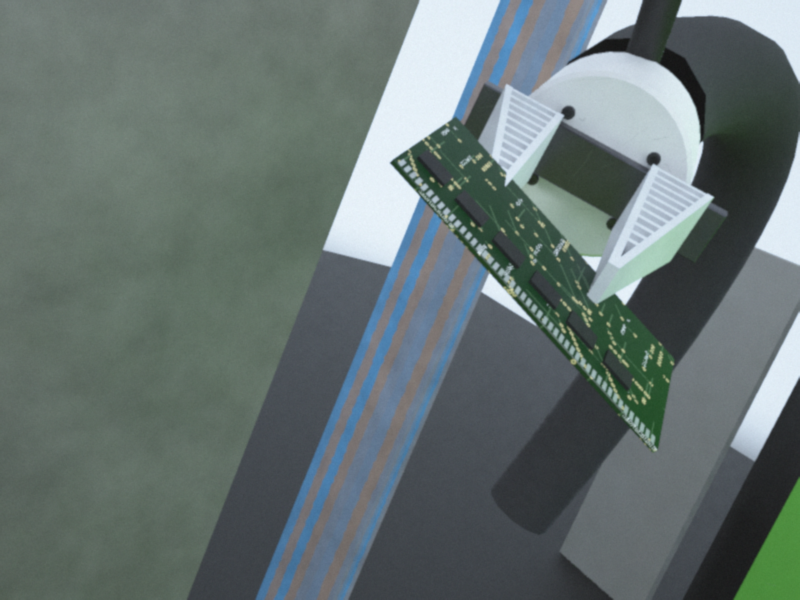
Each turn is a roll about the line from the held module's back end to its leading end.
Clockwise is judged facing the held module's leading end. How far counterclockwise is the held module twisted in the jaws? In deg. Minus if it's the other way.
-20
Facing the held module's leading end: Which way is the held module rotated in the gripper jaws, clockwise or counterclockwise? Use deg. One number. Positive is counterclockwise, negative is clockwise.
-20
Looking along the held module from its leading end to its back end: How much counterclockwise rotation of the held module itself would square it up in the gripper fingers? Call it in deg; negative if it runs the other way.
20
